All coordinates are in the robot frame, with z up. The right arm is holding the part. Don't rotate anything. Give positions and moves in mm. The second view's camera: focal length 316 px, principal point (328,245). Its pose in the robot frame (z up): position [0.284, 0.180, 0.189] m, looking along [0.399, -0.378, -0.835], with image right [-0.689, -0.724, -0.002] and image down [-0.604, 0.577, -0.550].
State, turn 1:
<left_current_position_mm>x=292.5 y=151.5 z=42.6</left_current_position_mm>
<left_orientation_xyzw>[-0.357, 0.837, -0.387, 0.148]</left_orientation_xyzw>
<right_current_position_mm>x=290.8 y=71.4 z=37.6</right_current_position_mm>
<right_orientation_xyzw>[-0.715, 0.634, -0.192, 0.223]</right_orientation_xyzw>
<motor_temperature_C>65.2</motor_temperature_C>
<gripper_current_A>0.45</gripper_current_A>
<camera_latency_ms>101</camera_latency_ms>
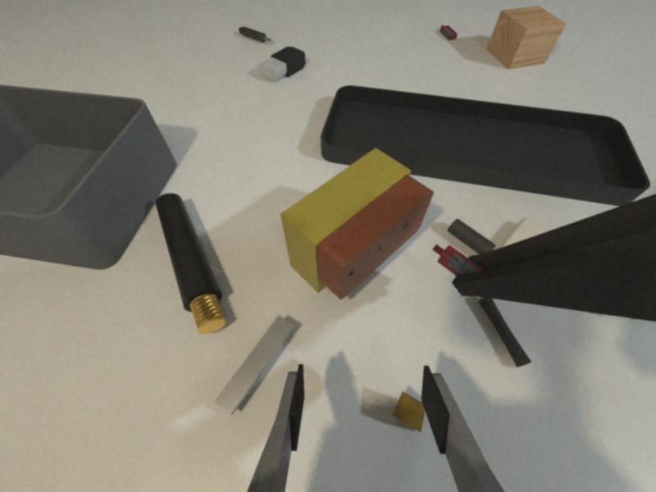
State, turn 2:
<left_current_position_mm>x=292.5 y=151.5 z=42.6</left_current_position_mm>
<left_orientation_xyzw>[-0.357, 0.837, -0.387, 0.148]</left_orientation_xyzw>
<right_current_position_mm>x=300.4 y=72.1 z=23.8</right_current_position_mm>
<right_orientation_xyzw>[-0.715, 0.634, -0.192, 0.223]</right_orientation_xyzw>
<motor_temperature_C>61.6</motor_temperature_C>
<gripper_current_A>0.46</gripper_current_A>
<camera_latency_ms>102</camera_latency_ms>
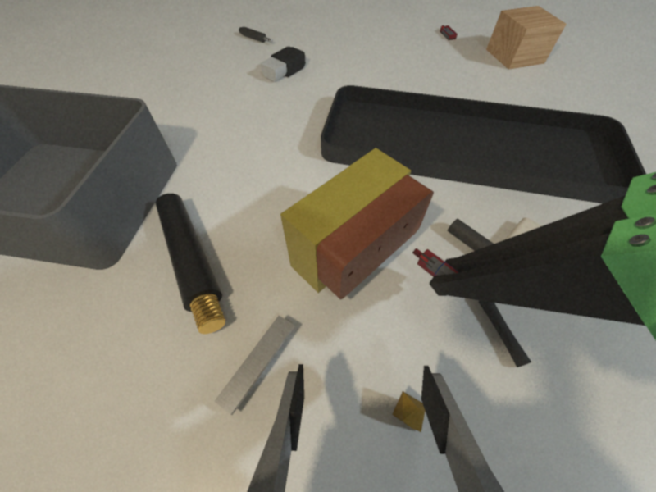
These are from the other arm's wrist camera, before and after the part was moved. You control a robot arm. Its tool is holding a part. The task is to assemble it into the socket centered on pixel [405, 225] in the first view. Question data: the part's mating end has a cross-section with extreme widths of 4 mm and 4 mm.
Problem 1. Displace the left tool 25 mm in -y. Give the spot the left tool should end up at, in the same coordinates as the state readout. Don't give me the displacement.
x=292.5 y=126.5 z=42.6
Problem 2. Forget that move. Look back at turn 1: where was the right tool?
x=290.8 y=71.4 z=37.6
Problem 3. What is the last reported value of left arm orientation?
[-0.357, 0.837, -0.387, 0.148]
